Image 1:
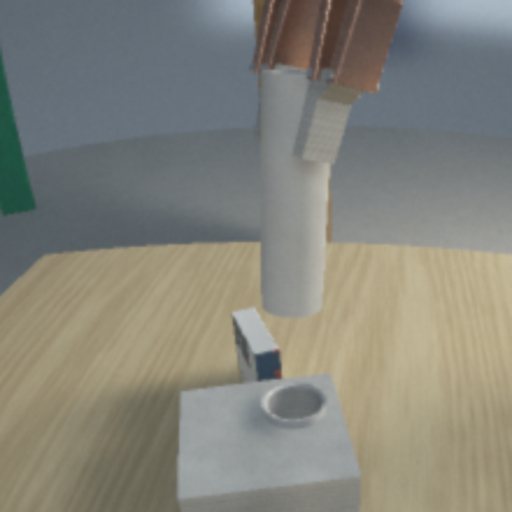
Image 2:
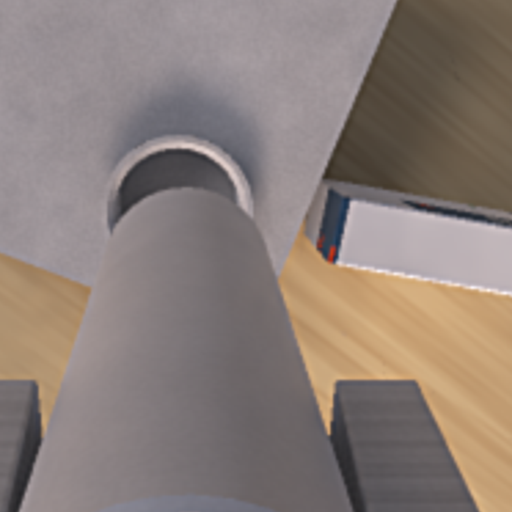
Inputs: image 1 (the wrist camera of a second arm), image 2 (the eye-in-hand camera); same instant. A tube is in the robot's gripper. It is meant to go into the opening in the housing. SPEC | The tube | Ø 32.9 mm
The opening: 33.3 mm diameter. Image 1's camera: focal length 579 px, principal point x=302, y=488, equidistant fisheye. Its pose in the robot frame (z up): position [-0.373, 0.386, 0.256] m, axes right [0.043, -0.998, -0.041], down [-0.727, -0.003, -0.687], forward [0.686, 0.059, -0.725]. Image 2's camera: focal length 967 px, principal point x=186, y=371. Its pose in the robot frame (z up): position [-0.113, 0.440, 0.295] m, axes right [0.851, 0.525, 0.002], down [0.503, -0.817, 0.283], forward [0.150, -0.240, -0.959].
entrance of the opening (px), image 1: x=294, y=400
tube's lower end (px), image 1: x=291, y=304
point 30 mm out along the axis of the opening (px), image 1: x=291, y=359
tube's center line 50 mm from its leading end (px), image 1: x=293, y=217
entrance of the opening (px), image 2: x=177, y=213
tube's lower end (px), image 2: x=186, y=270
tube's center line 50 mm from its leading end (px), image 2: x=186, y=358
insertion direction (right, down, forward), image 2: [0.00, -0.28, 0.96]
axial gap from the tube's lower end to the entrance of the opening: 63.7 mm
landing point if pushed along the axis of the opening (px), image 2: x=185, y=226
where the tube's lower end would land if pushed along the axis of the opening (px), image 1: x=297, y=396
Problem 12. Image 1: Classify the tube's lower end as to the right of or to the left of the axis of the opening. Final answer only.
right
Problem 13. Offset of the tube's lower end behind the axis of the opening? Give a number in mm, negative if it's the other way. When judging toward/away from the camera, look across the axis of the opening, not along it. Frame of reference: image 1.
3.4
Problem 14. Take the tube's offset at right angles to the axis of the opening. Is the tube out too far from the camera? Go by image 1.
Yes
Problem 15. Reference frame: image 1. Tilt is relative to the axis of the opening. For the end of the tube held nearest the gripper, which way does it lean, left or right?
right
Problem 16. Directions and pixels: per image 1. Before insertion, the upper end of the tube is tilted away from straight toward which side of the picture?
Right
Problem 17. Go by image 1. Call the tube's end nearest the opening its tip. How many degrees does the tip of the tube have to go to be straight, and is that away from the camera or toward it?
2°, away from the camera
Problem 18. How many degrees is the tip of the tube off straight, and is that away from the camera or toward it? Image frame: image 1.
2°, toward the camera
